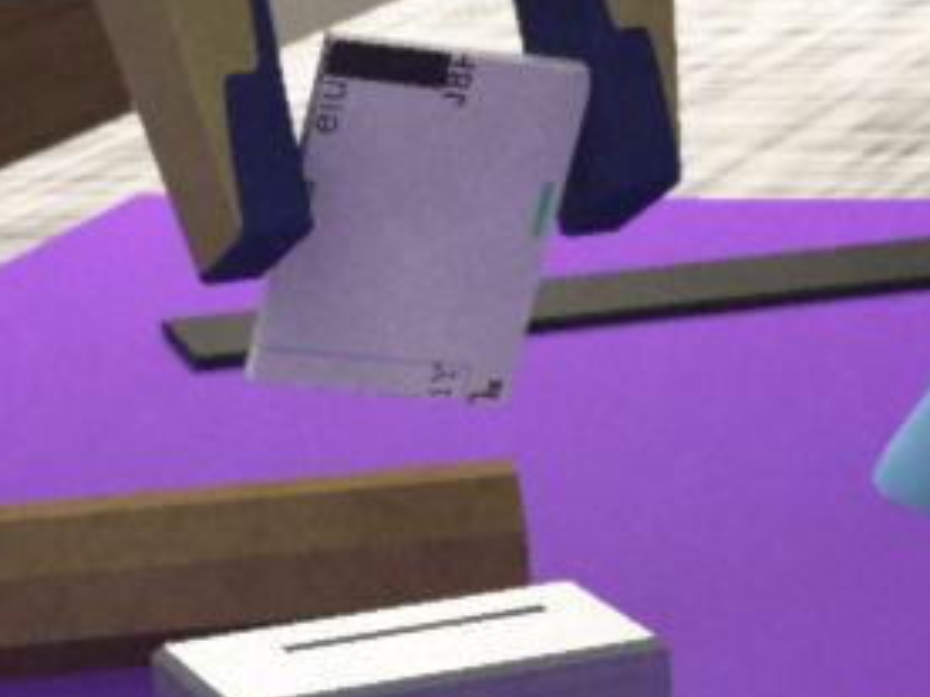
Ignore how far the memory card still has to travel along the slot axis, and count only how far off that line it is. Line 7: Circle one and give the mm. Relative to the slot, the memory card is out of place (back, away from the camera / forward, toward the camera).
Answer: Back, away from the camera, 6.8 mm
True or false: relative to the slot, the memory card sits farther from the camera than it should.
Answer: True
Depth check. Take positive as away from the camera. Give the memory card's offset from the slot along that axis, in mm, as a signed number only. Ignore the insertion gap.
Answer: +6.8
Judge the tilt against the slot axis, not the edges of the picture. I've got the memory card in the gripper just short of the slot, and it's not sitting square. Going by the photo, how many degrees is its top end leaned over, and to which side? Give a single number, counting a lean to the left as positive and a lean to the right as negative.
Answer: -17°
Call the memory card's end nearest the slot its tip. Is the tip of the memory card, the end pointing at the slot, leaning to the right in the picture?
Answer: No
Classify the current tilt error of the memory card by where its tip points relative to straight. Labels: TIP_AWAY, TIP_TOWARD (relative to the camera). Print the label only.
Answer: TIP_AWAY
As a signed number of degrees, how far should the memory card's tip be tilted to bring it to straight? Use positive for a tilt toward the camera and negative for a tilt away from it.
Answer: +11°
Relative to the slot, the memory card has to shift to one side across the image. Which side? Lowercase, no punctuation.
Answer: right
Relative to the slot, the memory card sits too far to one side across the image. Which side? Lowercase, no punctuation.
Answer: left
